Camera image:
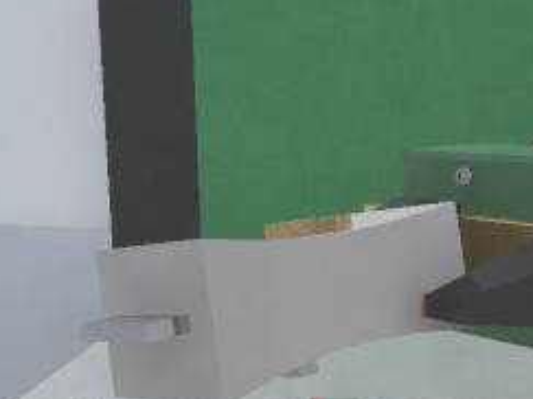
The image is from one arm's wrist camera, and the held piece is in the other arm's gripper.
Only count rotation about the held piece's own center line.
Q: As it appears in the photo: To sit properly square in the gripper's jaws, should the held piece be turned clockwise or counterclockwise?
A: Clockwise
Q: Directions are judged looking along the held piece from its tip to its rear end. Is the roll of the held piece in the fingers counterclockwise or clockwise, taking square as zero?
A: Counterclockwise
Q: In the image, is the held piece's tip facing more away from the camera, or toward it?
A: Toward
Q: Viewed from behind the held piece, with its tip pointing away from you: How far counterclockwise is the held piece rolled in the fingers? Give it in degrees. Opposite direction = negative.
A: -12
